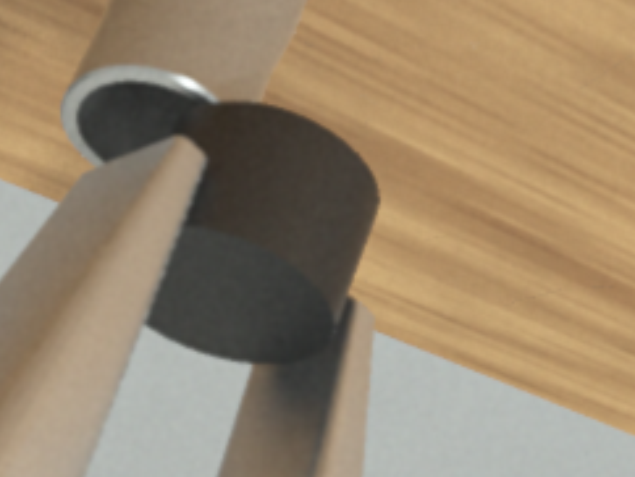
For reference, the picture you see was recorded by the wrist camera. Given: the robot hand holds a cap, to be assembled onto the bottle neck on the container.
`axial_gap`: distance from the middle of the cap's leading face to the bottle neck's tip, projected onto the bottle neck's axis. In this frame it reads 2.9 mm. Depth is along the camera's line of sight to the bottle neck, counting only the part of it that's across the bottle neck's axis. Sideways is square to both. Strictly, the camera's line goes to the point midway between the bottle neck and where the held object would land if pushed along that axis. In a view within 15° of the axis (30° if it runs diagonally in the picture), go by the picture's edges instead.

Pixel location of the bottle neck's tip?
x=152, y=134

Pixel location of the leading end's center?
x=274, y=175

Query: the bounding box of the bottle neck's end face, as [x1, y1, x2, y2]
[63, 70, 239, 193]

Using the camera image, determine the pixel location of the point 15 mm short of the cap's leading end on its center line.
x=232, y=268

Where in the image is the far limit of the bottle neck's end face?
x=136, y=187

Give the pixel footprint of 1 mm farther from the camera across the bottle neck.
5.4

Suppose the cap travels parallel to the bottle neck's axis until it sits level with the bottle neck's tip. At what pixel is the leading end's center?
x=279, y=159

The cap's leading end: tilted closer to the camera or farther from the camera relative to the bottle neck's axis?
Closer

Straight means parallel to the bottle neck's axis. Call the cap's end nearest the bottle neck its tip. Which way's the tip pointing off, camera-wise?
Toward the camera.

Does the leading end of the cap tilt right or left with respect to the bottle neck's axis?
Right

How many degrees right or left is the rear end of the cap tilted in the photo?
5° left.

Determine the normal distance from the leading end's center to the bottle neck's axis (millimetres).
15.6 mm
